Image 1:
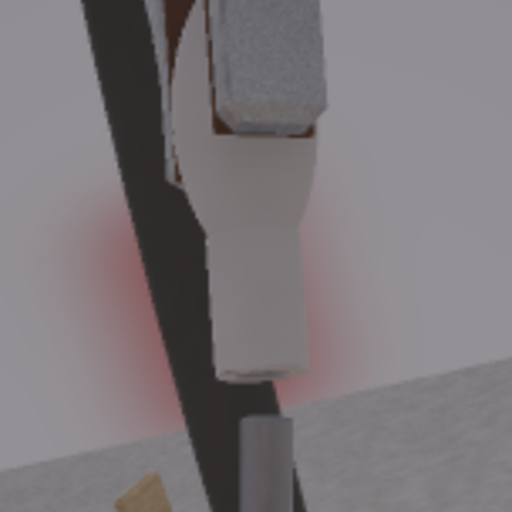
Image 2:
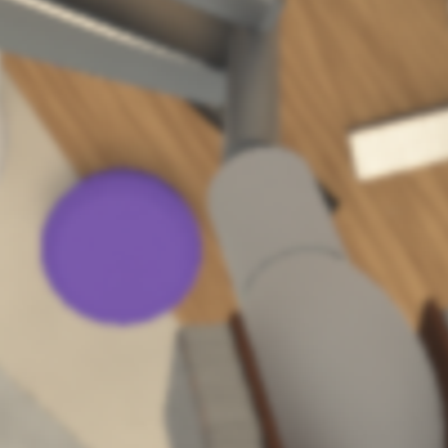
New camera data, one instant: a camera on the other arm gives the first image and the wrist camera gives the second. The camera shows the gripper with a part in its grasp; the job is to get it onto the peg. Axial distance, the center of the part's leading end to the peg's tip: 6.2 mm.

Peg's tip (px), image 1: (267, 419)
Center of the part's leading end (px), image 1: (263, 375)
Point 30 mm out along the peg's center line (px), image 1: (269, 206)
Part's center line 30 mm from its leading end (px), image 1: (248, 170)
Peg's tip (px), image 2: (249, 163)
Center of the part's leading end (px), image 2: (260, 190)
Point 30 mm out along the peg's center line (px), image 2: (240, 313)
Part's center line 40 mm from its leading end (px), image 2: (341, 412)
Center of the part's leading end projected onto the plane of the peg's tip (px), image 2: (261, 162)
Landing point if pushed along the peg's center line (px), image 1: (262, 418)
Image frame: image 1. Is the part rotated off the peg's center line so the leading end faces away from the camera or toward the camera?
Toward
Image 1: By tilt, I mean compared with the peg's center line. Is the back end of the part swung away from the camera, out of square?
Yes
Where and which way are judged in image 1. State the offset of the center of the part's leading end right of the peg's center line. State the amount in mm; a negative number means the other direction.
-1
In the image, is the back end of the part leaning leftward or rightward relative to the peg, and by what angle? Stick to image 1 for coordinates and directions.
Leftward, 5°
